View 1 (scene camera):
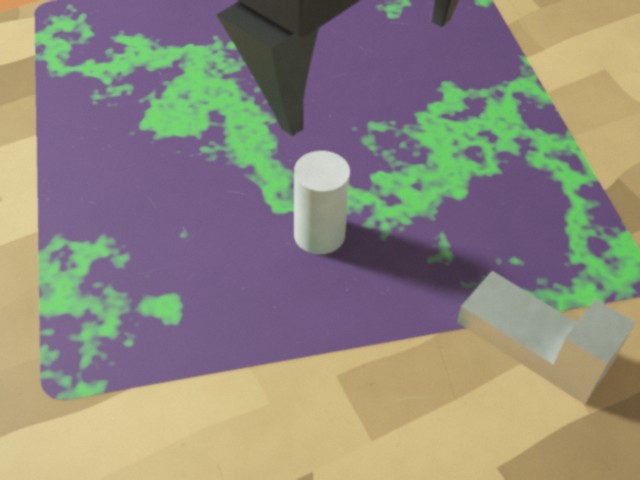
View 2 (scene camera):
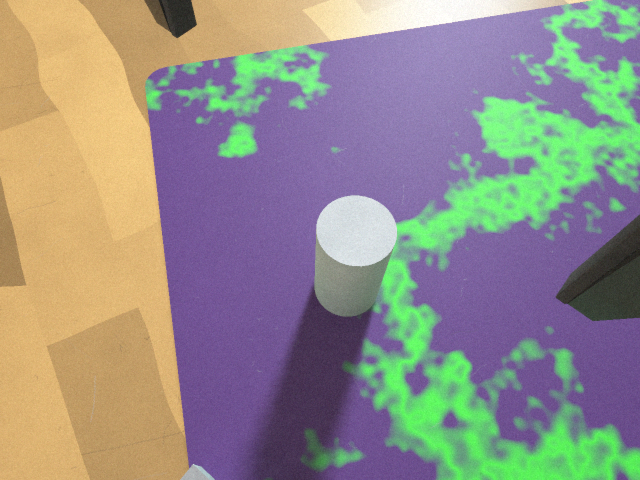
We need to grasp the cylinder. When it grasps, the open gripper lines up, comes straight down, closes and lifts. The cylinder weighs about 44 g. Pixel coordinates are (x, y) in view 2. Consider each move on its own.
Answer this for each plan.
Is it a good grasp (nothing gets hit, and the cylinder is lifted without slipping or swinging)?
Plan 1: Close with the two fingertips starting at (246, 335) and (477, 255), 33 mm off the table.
No
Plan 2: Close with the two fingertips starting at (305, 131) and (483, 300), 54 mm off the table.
No
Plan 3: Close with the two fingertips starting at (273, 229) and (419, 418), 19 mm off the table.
No
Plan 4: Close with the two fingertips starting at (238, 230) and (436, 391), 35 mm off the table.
No
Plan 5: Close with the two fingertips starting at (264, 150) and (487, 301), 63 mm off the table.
No
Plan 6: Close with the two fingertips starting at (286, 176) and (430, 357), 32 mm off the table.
Yes
